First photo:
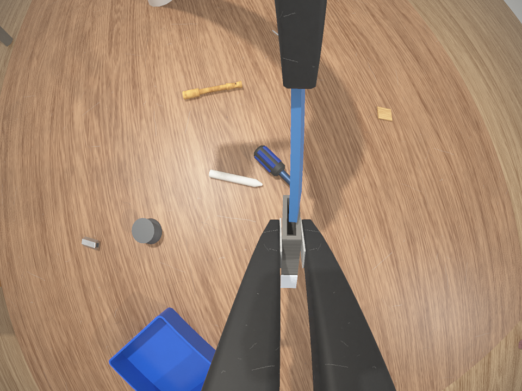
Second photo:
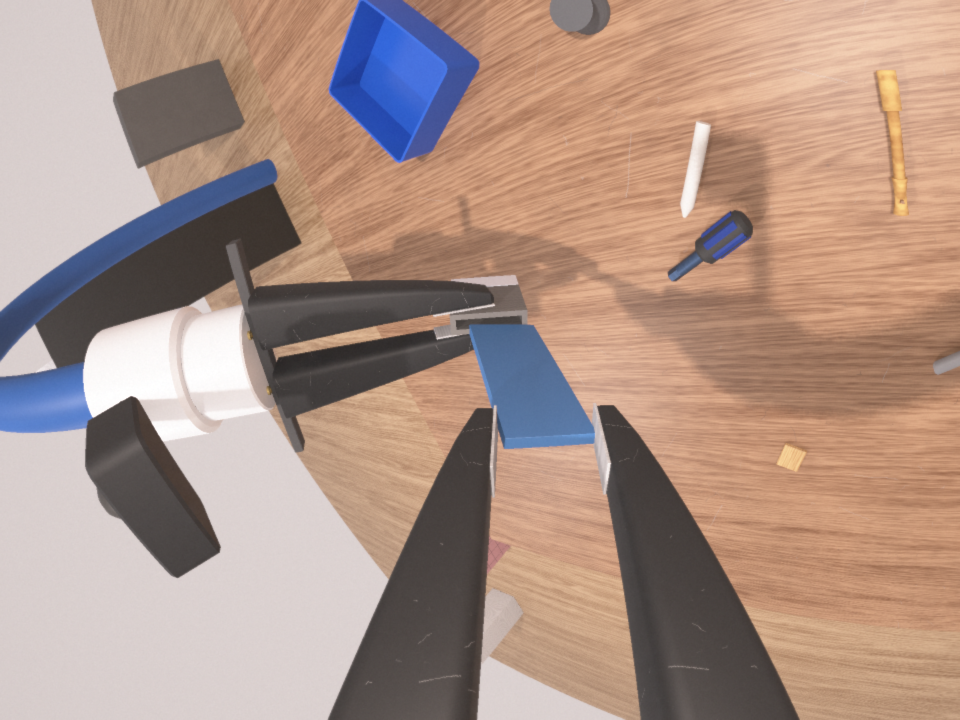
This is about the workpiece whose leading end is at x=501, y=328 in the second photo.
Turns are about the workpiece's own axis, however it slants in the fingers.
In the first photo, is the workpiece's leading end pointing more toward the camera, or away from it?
away

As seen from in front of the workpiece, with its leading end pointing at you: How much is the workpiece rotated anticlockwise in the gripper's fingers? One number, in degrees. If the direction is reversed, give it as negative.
7.3
